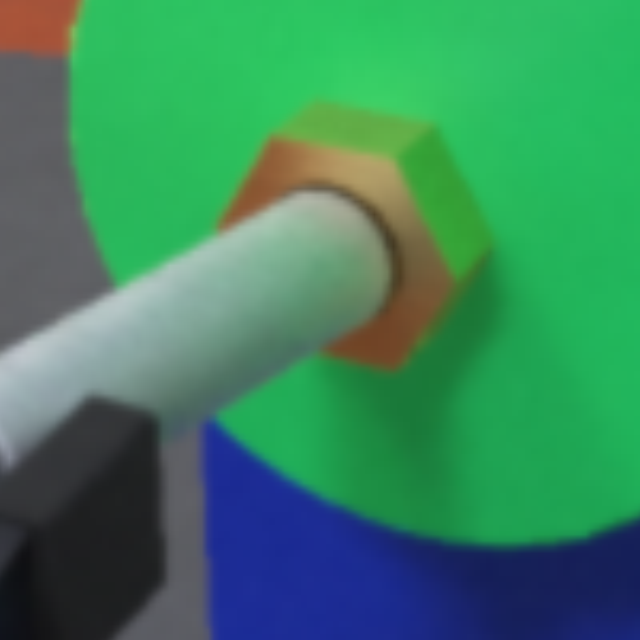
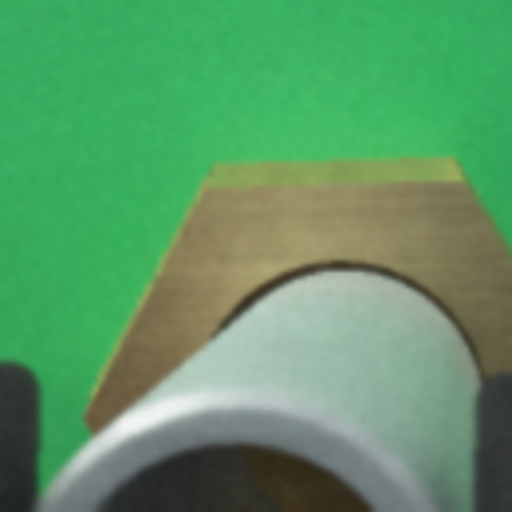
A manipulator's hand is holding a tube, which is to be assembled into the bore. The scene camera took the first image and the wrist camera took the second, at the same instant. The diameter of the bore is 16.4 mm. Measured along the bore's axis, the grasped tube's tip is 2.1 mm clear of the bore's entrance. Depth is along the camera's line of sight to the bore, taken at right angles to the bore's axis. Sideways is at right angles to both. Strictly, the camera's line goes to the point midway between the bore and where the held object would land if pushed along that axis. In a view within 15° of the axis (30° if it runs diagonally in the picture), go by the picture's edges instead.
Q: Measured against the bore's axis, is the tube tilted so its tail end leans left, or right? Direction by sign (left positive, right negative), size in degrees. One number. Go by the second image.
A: +3

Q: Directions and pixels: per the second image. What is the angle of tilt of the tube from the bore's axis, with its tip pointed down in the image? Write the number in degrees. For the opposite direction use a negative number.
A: +6
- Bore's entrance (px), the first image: (333, 254)
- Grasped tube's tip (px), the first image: (326, 260)
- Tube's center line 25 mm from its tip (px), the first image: (195, 337)
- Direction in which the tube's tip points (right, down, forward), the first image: [0.52, -0.29, 0.81]
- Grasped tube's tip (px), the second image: (345, 414)
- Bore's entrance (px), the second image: (340, 411)
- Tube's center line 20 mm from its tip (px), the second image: (322, 461)
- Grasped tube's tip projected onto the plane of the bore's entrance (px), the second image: (345, 406)
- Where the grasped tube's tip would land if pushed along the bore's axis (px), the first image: (335, 252)
